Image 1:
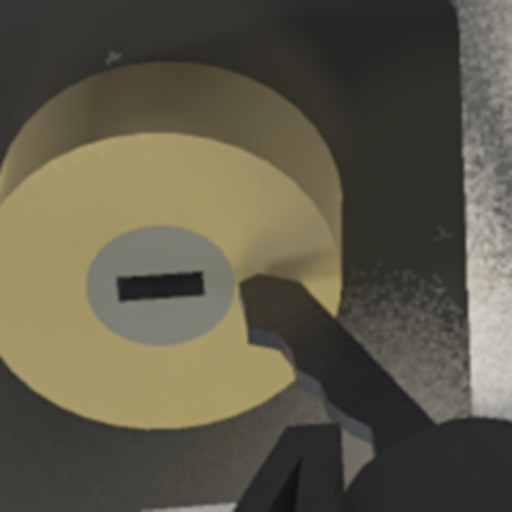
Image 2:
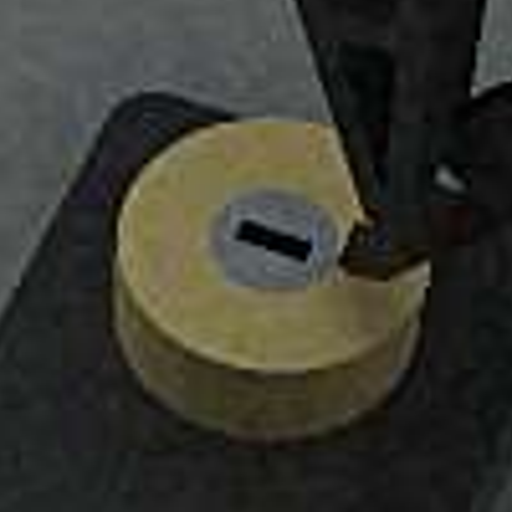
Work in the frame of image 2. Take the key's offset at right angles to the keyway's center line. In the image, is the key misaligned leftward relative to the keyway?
No
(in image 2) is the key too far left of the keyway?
no
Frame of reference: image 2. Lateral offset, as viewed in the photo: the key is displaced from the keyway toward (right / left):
Right
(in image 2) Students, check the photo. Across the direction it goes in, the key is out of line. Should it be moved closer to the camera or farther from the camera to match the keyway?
Farther
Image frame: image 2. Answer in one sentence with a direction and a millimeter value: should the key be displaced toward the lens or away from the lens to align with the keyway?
It should be displaced 2 mm away from the lens.
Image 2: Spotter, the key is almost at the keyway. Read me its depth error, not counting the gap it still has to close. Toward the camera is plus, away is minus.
+2 mm
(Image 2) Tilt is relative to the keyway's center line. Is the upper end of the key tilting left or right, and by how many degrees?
Right, 29 degrees
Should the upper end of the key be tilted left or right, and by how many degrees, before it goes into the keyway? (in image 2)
Left, 29 degrees
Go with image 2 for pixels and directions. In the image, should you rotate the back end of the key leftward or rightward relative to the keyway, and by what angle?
Leftward, 29°
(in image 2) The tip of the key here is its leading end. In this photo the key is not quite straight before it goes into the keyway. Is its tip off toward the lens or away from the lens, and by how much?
Away from the lens, 15°
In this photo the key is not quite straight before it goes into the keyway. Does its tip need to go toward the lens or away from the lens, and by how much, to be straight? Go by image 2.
Toward the lens, 15°
